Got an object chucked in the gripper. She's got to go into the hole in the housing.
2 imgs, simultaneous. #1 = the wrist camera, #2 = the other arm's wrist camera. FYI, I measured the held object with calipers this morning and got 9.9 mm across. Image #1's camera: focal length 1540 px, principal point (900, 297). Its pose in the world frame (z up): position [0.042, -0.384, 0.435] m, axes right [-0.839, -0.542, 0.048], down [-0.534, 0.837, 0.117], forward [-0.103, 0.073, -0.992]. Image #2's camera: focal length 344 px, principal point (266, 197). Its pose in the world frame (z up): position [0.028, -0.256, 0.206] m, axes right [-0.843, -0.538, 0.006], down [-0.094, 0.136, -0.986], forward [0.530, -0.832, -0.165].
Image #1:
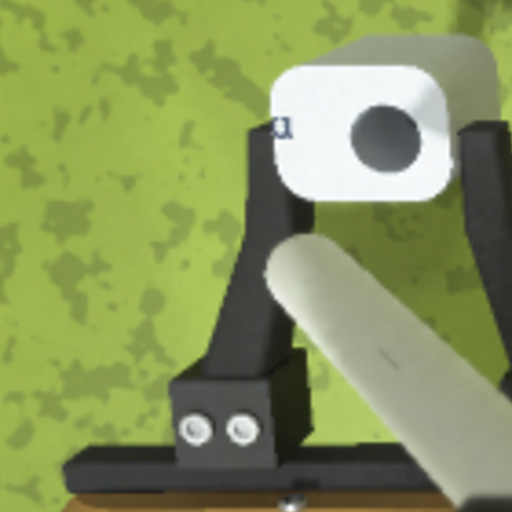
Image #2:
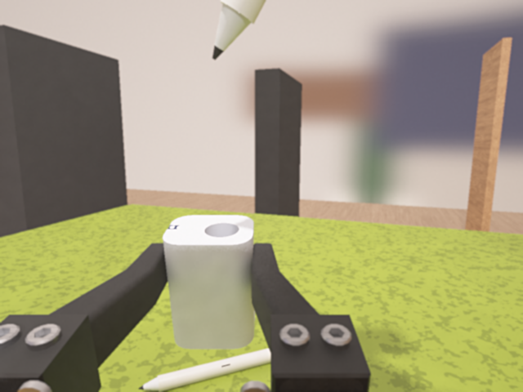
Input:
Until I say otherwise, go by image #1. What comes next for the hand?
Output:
Tilt the object's rear end 31 degrees to the left, pivoting on its leading end. Shift the object 4.3 mm toward the top of the picture. Then guide it straight in.
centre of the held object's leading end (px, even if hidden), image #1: (283, 247)
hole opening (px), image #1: (385, 139)
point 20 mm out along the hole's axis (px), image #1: (349, 164)
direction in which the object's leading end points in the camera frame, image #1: [-0.55, -0.26, 0.79]
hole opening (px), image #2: (221, 229)
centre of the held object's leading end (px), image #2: (213, 59)
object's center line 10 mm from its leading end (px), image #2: (231, 23)
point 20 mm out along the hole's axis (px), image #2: (219, 171)
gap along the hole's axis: 52.5 mm
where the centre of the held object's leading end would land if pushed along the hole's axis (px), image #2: (222, 235)
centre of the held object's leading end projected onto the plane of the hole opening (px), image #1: (391, 165)
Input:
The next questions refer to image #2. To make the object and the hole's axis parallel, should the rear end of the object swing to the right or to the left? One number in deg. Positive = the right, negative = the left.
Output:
-31
